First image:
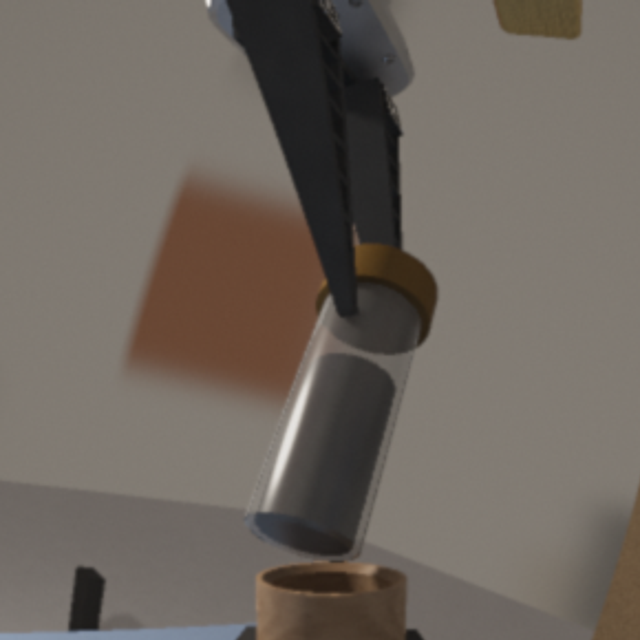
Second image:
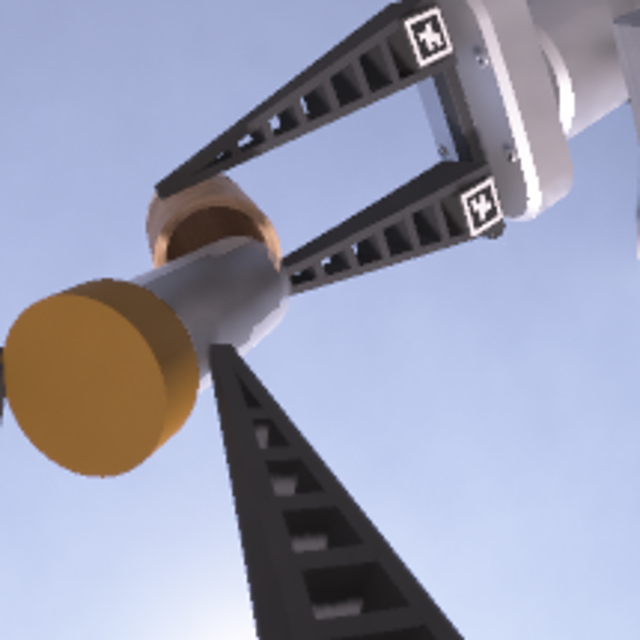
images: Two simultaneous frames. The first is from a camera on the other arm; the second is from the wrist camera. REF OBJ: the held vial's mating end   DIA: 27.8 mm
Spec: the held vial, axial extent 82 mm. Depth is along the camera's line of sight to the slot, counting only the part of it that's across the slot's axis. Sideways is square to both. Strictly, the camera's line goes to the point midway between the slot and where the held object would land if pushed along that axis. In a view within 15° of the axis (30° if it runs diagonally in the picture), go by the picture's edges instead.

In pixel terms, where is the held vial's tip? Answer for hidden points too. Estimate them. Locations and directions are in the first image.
[300, 542]

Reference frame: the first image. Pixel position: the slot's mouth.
[331, 576]

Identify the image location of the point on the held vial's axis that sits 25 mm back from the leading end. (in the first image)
[330, 447]

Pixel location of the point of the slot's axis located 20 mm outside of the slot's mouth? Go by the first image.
[331, 491]

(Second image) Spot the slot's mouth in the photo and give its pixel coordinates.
[217, 259]

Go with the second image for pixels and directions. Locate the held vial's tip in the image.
[241, 287]

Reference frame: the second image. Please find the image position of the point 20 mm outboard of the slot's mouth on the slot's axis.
[229, 282]

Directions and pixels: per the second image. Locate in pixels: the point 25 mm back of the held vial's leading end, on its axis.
[206, 310]

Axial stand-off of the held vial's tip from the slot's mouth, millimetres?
9 mm

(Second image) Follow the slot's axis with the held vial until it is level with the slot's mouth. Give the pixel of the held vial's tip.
[236, 277]

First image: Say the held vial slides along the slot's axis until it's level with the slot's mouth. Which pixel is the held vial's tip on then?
[301, 578]

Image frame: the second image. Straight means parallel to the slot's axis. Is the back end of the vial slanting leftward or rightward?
It slants leftward.

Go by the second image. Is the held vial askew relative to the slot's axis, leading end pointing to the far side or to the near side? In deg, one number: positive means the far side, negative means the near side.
20

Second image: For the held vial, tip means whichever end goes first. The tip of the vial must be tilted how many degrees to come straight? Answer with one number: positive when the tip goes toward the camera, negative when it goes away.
+20°

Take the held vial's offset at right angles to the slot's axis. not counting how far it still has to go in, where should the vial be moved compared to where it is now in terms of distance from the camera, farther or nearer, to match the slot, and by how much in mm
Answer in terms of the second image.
nearer, 7 mm

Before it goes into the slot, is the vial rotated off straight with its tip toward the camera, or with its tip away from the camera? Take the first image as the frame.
It's rotated with its tip toward the camera.

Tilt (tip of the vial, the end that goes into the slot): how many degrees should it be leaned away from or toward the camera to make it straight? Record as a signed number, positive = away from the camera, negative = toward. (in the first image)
26°
